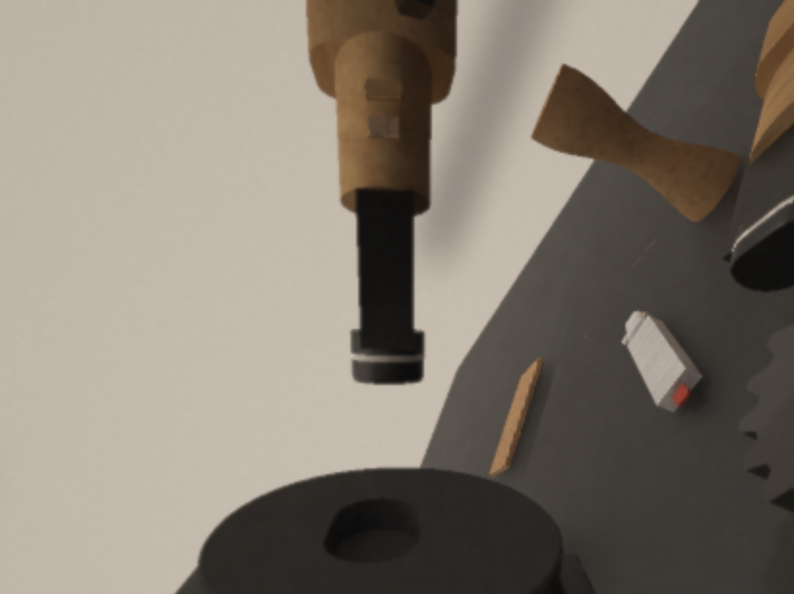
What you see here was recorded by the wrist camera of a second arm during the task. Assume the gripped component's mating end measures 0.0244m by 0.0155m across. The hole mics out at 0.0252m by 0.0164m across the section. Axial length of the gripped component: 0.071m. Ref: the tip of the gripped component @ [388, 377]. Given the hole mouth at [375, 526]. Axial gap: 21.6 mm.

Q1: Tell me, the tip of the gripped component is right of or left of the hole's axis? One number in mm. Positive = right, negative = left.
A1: 4
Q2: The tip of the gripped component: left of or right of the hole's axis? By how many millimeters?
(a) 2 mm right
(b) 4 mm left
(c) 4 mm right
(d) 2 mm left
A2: c
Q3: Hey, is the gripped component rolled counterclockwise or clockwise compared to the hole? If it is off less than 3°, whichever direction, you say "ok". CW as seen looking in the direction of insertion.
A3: counterclockwise
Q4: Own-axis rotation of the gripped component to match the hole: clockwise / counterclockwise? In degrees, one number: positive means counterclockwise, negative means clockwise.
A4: -5
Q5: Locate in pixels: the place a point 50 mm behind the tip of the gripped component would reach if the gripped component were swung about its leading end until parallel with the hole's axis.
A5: [378, 109]
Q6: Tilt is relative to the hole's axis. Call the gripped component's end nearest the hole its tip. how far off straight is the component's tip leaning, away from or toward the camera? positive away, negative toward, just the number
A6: -2°
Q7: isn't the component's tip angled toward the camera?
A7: yes
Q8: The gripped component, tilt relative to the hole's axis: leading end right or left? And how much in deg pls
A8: left, 1°
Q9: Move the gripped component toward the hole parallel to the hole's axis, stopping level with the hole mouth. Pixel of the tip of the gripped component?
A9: [391, 468]
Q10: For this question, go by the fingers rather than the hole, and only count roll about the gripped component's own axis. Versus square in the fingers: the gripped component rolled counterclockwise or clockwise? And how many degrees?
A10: clockwise, 20°
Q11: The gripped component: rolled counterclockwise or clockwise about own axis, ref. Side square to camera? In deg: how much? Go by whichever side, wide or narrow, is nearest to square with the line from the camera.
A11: clockwise, 1°
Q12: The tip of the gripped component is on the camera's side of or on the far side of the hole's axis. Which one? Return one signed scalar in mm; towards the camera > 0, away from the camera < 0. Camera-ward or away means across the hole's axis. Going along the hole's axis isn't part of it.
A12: -30
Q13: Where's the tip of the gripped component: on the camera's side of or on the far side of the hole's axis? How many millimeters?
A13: far side, 30 mm
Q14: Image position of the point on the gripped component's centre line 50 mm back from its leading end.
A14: [384, 113]
